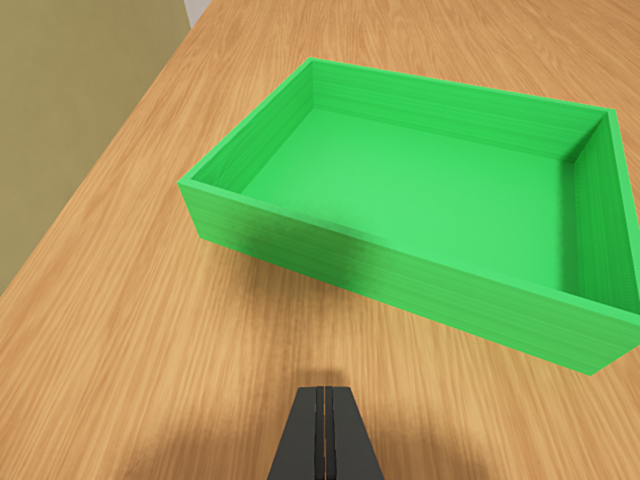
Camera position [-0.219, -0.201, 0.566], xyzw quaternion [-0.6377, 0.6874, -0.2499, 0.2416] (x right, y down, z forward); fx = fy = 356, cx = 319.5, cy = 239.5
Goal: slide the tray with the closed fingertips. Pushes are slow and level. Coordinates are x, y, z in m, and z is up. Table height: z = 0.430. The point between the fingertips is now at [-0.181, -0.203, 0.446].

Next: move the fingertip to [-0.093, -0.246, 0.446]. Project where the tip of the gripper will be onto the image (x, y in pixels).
[397, 199]

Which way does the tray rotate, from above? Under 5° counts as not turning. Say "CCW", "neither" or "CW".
neither

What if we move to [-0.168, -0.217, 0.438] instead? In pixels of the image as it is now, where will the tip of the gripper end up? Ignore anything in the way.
[360, 361]

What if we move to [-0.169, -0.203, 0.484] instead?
[320, 299]
